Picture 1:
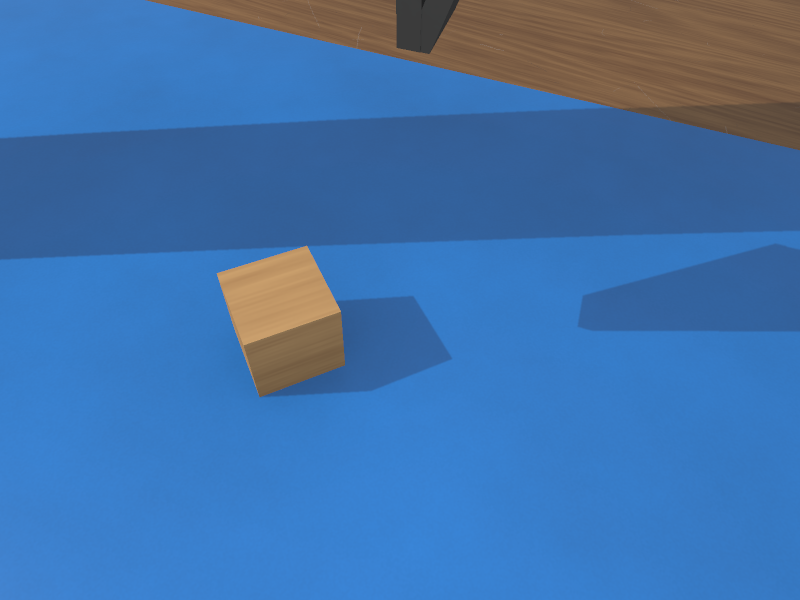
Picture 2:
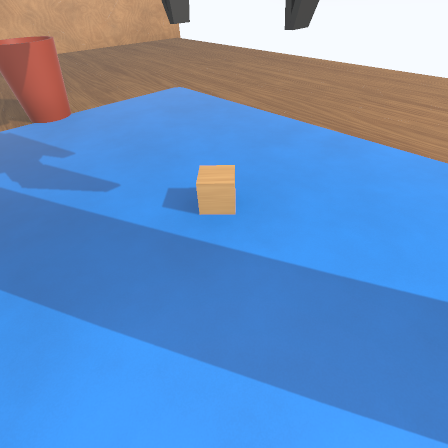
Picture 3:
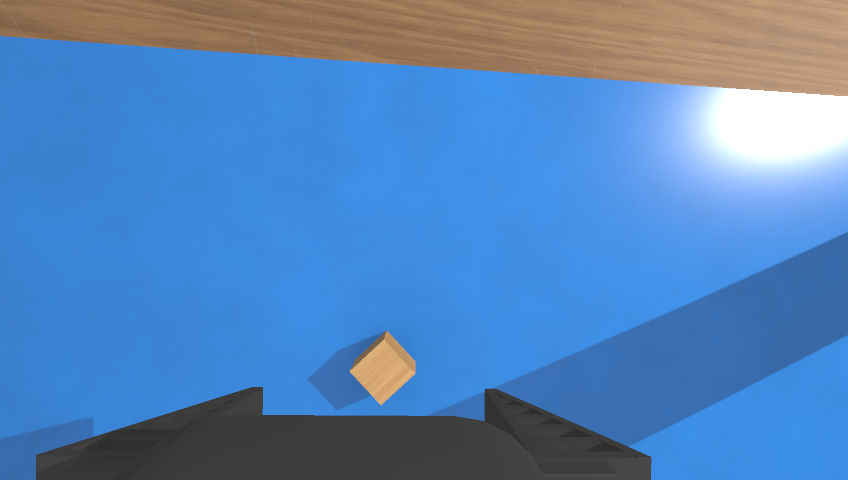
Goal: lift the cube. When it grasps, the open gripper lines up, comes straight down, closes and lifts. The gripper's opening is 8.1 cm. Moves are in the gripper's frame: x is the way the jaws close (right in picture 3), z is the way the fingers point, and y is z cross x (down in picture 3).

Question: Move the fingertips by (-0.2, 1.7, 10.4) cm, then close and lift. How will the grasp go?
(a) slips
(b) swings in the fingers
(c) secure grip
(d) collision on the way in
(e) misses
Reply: c

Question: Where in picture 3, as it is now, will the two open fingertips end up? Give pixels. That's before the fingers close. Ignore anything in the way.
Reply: (318, 367) and (453, 368)

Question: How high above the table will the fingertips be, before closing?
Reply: 0.7 cm
